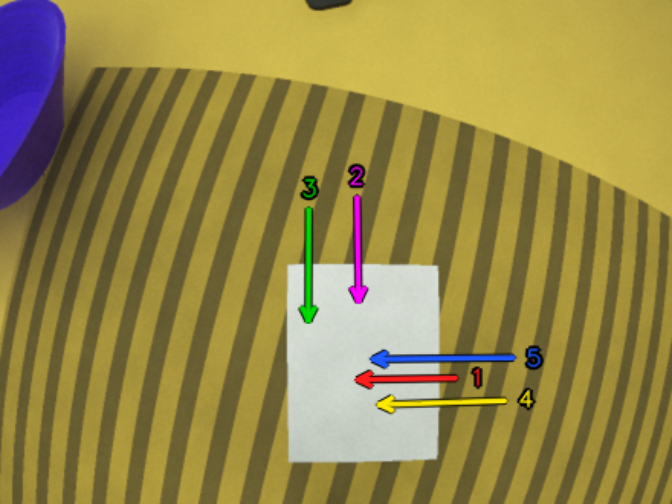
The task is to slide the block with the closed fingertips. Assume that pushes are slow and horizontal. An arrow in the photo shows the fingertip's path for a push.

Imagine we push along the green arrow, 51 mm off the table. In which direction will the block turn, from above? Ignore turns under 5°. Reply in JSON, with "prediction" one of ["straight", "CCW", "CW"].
{"prediction": "CCW"}
